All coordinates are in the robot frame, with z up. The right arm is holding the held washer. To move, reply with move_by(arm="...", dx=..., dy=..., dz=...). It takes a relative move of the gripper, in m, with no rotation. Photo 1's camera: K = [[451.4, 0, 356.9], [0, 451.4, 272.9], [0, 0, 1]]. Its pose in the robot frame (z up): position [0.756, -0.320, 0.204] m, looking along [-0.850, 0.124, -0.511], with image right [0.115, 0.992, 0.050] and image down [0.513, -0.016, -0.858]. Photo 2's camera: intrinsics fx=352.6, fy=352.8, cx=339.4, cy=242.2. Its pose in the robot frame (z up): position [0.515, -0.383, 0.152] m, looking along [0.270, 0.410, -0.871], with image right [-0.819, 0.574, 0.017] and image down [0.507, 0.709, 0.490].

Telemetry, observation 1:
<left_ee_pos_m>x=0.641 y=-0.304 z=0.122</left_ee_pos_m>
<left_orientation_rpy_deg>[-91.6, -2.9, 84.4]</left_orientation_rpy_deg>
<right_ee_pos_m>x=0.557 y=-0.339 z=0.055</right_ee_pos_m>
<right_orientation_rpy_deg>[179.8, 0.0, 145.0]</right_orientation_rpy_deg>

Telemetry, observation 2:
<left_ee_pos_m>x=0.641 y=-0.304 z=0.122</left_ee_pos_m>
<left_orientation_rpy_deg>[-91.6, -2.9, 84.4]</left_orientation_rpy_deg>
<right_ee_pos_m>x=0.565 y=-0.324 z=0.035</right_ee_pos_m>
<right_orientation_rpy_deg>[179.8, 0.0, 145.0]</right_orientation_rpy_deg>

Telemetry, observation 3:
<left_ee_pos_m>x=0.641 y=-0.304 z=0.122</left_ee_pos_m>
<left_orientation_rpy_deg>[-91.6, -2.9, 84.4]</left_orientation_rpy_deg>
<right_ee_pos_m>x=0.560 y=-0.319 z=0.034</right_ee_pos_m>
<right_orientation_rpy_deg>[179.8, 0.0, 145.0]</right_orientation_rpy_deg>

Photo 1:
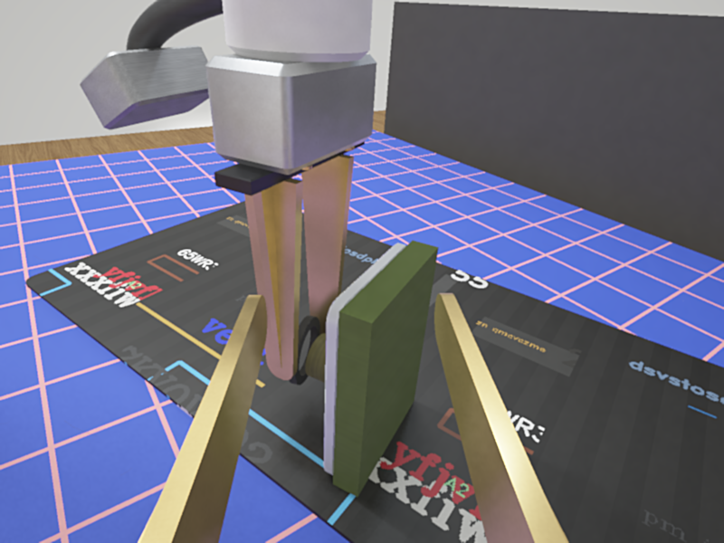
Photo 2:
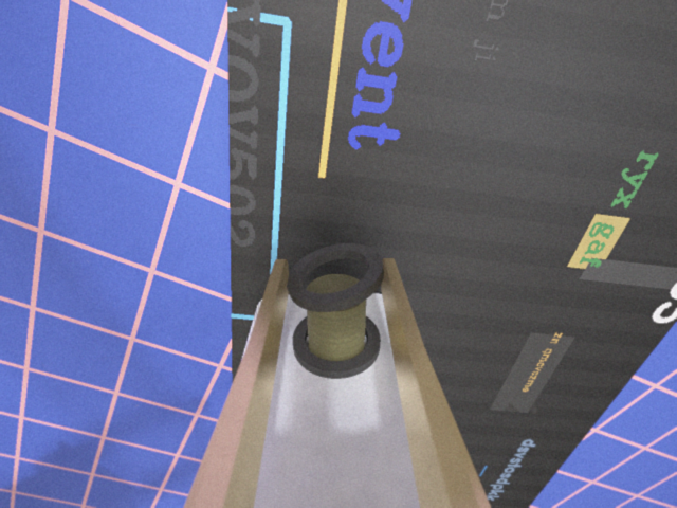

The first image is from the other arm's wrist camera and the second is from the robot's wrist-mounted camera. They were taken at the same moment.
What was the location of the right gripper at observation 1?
x=0.557 y=-0.339 z=0.055
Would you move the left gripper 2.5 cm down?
move_by(arm="left", dx=0.000, dy=0.000, dz=-0.025)
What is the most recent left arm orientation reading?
[-91.6, -2.9, 84.4]
